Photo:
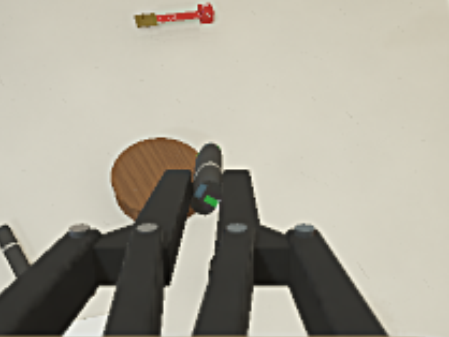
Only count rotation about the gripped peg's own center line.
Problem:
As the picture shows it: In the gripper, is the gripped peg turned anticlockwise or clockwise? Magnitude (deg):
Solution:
clockwise, 30°

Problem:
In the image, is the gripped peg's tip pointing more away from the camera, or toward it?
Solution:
away

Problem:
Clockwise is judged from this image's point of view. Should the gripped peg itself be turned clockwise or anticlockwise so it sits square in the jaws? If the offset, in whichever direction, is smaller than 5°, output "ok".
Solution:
anticlockwise
